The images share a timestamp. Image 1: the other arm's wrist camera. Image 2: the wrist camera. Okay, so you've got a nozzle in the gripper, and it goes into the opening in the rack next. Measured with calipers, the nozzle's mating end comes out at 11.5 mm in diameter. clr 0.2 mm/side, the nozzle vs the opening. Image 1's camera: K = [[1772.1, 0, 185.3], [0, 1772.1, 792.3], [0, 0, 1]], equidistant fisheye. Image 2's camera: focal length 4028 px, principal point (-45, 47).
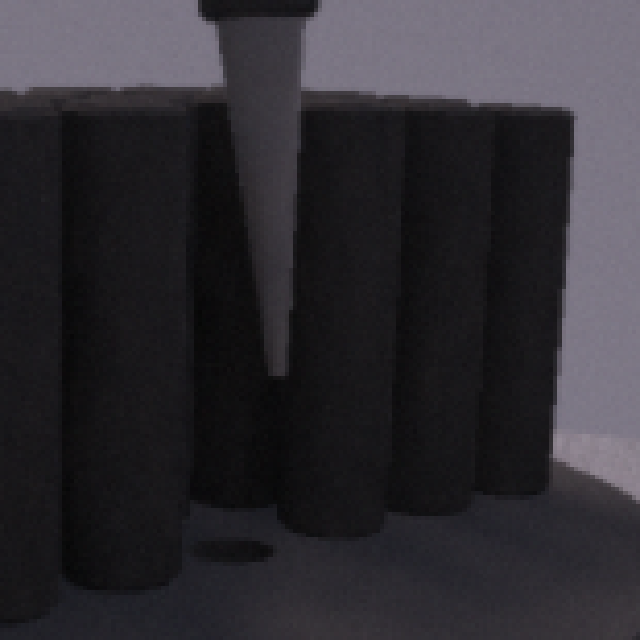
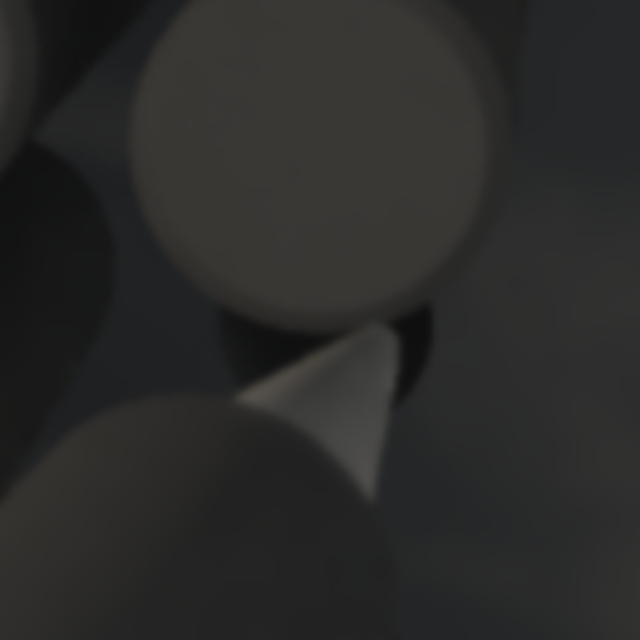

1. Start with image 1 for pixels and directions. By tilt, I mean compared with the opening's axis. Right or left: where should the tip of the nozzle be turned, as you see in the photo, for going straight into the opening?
left

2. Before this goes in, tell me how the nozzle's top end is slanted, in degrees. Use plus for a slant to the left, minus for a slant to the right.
+4°

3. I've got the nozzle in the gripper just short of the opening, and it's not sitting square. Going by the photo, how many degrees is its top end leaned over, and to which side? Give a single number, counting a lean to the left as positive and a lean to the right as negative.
4°

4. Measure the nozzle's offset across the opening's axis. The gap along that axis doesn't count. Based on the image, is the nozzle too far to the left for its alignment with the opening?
No

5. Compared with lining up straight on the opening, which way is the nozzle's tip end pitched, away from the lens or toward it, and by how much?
Toward the lens, 3°

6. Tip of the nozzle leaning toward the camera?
Yes

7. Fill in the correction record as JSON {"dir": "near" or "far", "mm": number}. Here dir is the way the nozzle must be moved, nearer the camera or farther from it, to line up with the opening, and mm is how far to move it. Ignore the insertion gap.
{"dir": "near", "mm": 1}

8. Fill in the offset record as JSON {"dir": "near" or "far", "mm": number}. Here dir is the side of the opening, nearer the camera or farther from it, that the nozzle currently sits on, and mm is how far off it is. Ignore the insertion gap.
{"dir": "far", "mm": 1}
